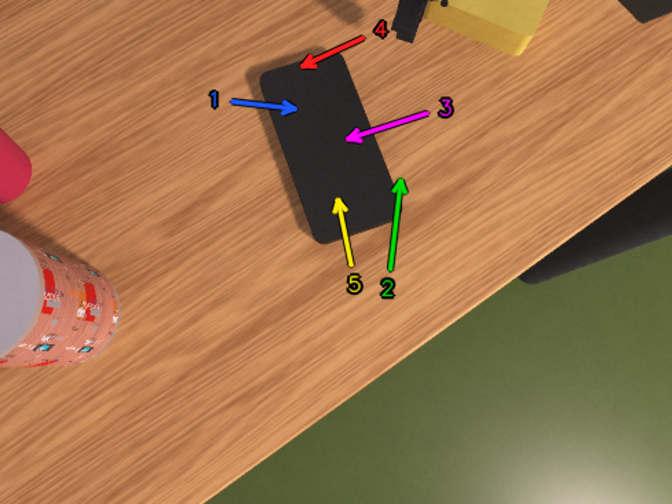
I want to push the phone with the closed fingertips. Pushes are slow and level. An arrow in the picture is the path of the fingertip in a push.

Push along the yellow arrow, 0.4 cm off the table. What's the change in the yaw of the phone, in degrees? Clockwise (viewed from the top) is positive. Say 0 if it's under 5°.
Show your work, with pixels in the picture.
The push goes from (351, 264) to (338, 200).
In the picture, it goes mostly up.
The center of mass is at (329, 145).
The push's line passes through the center of mass.
Pushing up, through the center of mass, slides it with almost no turn.
Answer: 0
